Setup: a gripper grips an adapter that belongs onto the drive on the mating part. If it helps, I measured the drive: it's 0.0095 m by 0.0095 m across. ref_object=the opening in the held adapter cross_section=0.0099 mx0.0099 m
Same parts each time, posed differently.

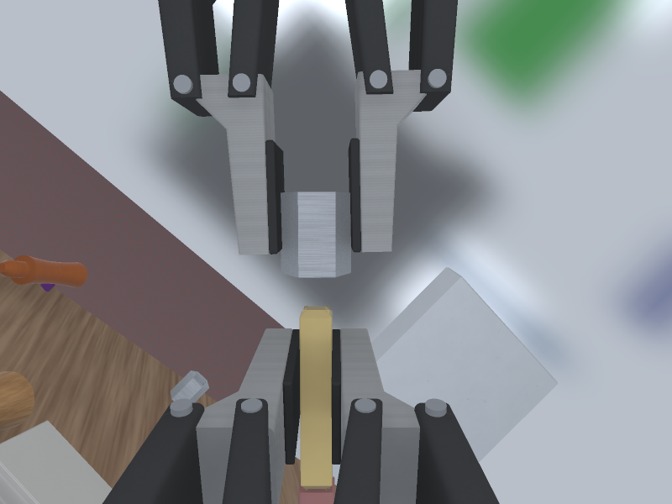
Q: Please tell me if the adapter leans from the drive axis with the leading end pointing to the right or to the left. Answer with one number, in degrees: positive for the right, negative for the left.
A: 0

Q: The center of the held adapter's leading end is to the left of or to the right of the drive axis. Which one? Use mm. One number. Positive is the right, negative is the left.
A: 0

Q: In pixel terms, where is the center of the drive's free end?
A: [316, 308]

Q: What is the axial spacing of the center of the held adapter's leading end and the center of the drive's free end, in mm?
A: 10 mm

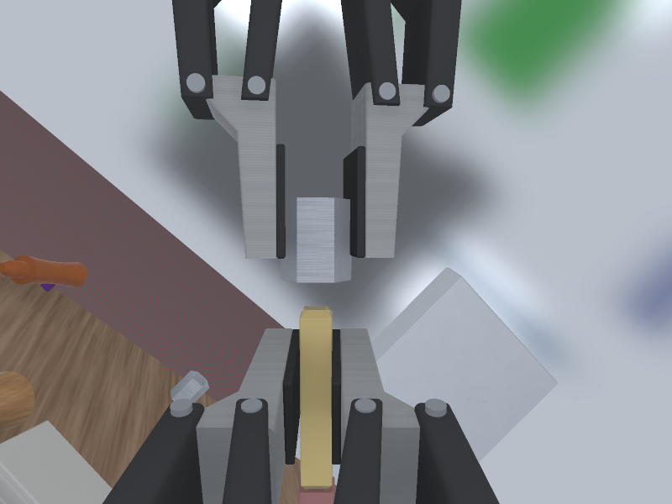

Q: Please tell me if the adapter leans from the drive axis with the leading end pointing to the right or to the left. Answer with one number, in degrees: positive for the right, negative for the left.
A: 0

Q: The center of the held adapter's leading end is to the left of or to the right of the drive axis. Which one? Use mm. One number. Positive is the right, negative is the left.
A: 0

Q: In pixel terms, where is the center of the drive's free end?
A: [316, 308]

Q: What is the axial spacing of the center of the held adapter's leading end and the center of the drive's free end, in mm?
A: 8 mm

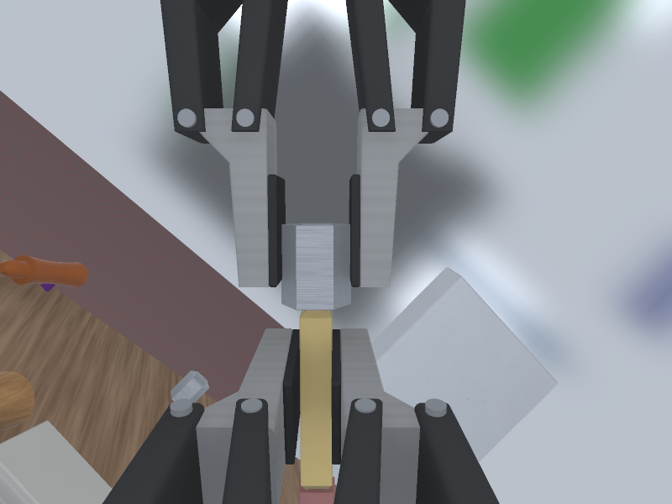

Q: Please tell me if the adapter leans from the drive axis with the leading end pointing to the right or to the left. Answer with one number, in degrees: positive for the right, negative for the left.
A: 0

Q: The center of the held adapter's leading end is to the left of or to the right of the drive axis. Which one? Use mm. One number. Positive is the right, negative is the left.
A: 0

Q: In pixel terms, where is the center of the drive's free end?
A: [316, 308]

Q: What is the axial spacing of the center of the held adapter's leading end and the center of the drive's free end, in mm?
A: 1 mm

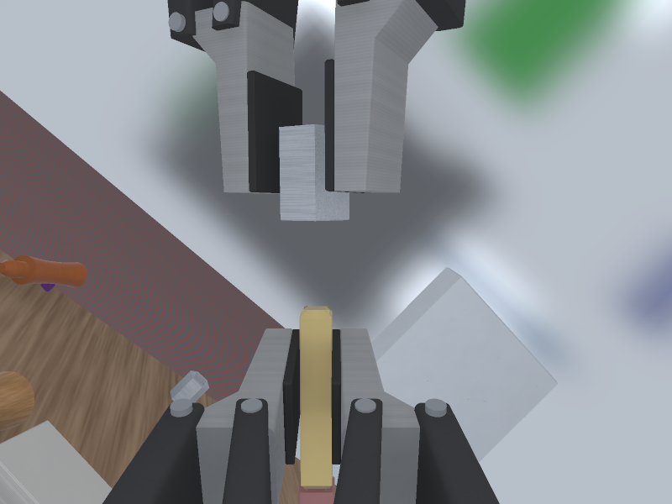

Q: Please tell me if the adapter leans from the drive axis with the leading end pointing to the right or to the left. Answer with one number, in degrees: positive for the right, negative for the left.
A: 0

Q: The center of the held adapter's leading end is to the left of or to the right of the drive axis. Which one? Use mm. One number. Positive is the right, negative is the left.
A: 0

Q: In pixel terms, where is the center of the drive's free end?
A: [316, 308]

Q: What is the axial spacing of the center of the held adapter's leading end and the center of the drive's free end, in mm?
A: 27 mm

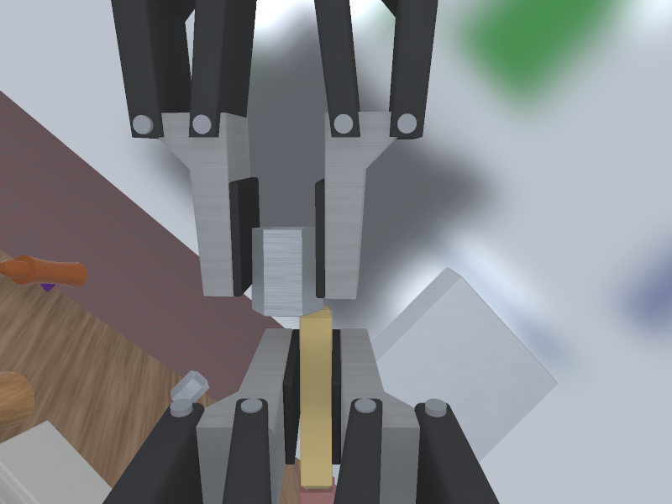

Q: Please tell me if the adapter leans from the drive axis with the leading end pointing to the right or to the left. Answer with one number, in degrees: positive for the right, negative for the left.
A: 0

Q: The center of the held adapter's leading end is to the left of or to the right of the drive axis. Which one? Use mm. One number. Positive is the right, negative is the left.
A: -8

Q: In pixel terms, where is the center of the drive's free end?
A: [316, 308]

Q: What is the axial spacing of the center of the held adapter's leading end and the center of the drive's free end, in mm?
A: 0 mm

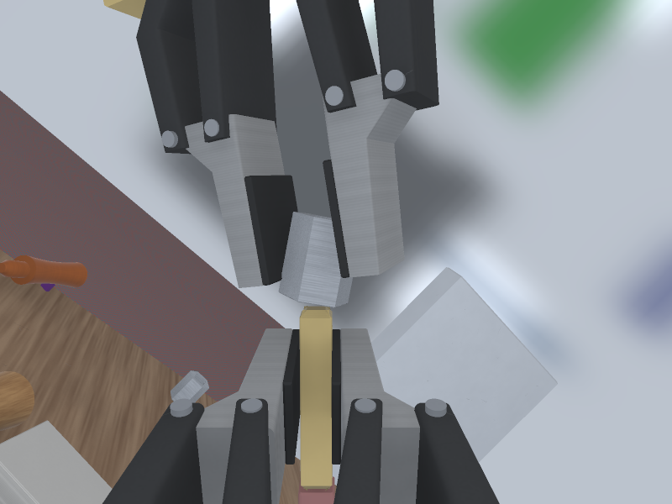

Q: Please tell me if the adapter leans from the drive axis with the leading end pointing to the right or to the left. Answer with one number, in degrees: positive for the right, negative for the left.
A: -11

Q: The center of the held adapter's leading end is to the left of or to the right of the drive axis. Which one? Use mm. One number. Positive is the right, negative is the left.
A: -1

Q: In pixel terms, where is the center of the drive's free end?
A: [316, 308]

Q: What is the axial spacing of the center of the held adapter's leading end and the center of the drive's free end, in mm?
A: 3 mm

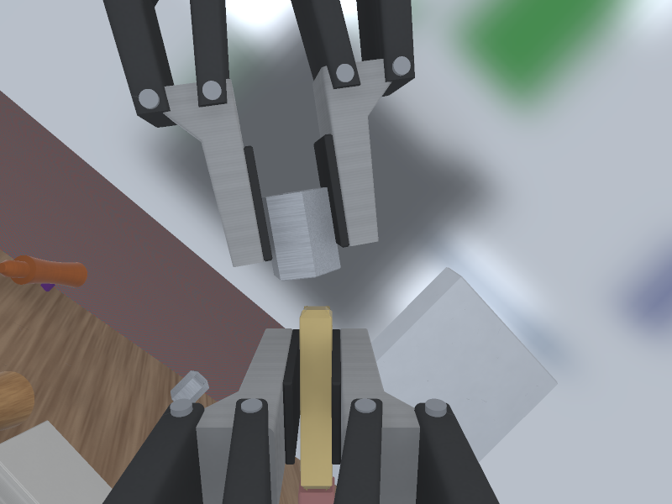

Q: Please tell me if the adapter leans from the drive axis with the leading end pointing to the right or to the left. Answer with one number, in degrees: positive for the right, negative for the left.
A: 9

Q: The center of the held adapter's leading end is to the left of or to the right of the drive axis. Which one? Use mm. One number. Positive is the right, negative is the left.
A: -3

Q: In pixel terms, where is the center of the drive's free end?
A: [316, 308]

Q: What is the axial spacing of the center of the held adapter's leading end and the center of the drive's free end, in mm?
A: 11 mm

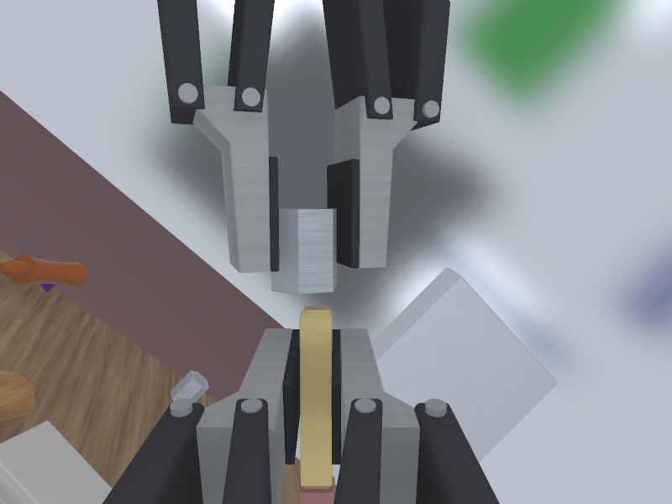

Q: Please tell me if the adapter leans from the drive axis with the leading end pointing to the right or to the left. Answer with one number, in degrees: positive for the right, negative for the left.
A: 0

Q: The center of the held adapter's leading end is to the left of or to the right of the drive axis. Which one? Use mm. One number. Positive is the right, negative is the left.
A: -3

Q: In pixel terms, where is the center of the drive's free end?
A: [316, 308]

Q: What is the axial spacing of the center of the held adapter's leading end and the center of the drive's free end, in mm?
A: 6 mm
